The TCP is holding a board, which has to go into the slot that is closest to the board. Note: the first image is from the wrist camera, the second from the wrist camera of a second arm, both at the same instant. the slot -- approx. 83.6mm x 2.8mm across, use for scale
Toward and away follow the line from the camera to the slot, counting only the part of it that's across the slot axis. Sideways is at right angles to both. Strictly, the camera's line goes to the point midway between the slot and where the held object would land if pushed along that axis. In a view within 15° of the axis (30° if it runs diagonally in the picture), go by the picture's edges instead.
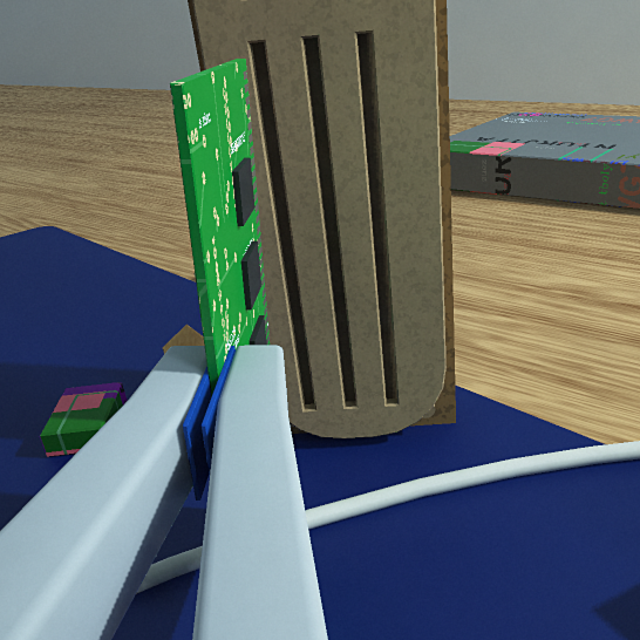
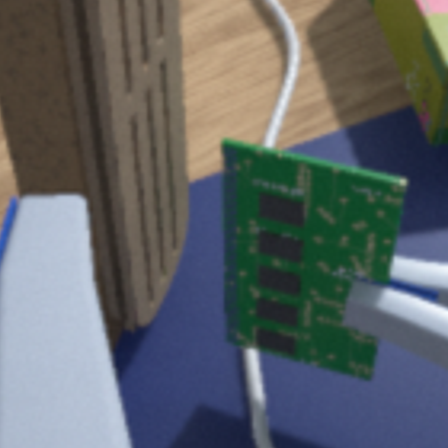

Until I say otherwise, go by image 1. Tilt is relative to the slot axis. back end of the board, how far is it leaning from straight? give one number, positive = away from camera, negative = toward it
-2°
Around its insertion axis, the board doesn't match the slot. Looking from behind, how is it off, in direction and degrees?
Clockwise by 4°
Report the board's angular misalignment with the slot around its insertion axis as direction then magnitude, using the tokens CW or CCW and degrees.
CW 4
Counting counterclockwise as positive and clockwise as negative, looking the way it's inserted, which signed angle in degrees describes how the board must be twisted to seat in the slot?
4°
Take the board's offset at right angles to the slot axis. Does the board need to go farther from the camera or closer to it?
Closer to the camera, by 1.1 mm.
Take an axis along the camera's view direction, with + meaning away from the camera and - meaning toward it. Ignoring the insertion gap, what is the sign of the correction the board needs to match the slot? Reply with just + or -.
-
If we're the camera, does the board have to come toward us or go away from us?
toward us
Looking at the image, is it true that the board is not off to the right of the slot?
Yes
